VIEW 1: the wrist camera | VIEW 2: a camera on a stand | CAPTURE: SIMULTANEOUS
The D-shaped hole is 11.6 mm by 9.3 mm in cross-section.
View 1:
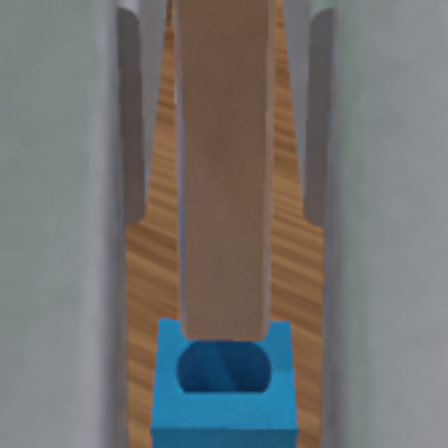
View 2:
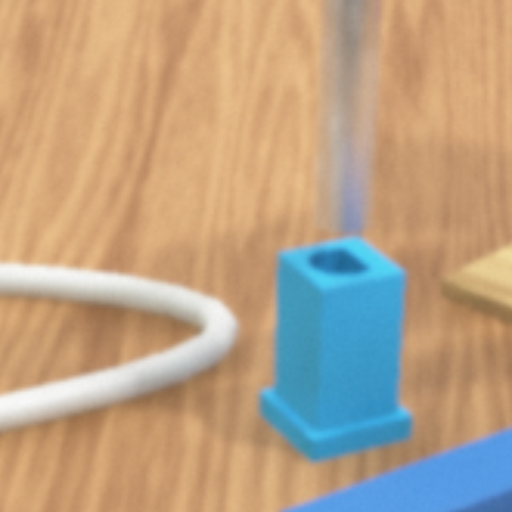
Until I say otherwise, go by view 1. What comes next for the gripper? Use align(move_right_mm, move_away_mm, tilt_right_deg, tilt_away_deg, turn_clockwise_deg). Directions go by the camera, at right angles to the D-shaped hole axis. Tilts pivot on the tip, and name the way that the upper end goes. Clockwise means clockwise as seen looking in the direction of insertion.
align(0.0, 0.2, 0, 0, 0)
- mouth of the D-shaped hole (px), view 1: (224, 368)
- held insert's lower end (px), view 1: (224, 320)
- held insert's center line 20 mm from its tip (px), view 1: (224, 184)
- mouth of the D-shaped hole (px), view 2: (340, 260)
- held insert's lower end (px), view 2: (343, 221)
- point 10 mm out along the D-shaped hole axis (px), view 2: (342, 210)
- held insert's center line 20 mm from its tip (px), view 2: (348, 116)
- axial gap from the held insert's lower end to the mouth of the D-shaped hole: 7.8 mm
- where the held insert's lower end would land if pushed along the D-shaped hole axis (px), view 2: (342, 260)
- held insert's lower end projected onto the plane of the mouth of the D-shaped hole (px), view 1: (223, 370)
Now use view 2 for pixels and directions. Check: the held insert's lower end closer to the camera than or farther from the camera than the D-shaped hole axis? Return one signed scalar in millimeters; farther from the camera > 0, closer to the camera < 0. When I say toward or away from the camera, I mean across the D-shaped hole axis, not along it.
0.1
